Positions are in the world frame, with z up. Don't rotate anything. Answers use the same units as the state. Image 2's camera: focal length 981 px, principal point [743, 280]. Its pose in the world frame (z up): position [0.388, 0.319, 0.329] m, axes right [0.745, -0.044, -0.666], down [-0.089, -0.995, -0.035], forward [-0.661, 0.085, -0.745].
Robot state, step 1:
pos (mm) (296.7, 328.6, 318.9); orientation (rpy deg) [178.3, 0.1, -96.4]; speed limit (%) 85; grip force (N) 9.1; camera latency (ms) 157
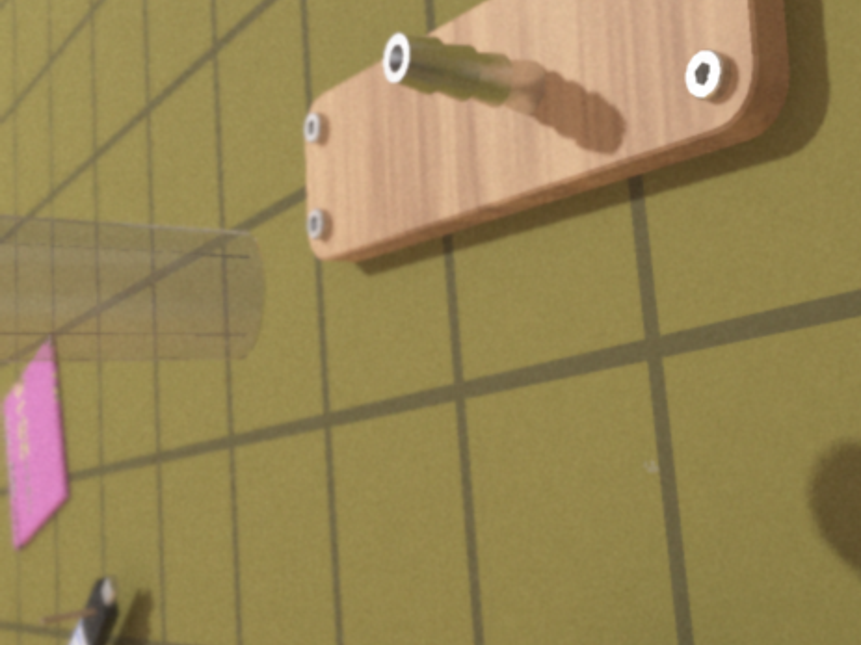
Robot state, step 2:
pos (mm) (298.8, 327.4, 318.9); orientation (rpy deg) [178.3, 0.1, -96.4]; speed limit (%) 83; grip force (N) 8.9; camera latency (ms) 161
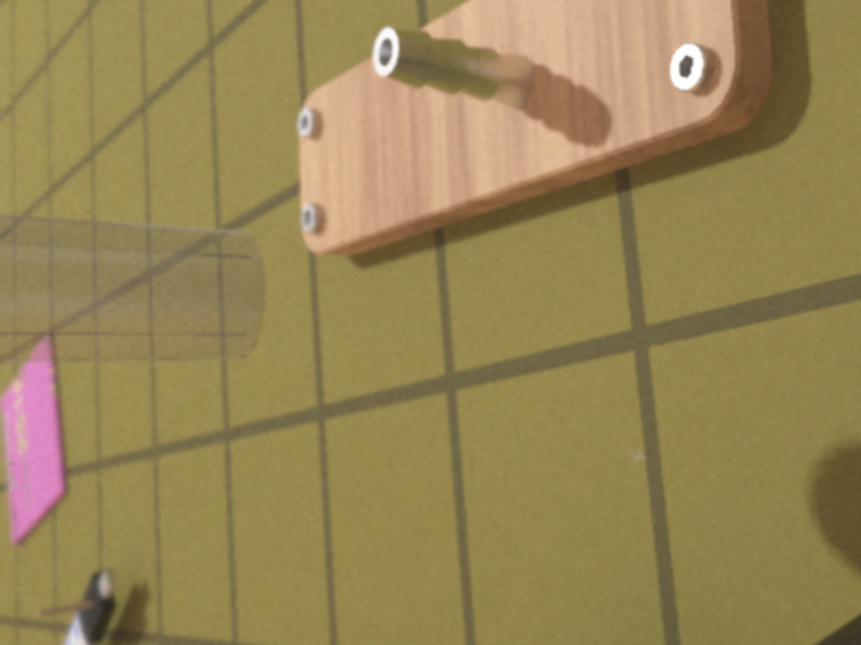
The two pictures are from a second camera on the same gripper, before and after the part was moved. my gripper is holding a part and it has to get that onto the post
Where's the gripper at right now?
(298.8, 327.4, 318.9)

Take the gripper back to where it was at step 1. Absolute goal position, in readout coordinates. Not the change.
(296.7, 328.6, 318.9)
